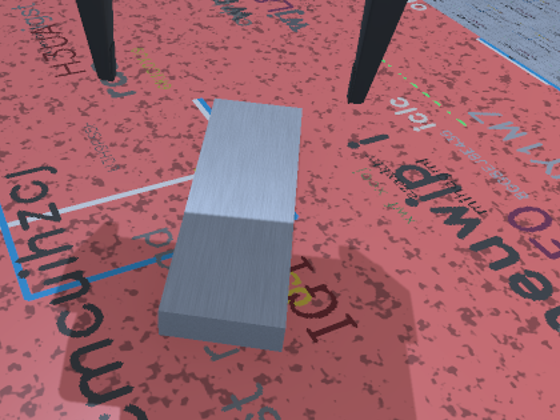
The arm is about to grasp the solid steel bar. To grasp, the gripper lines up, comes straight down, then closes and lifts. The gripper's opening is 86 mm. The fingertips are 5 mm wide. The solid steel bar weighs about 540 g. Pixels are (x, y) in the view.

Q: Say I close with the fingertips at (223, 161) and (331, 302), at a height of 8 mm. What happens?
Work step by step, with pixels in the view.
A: Way in: a finger hits the solid steel bar at (228, 151).
Answer: A finger hits the solid steel bar on the way in.
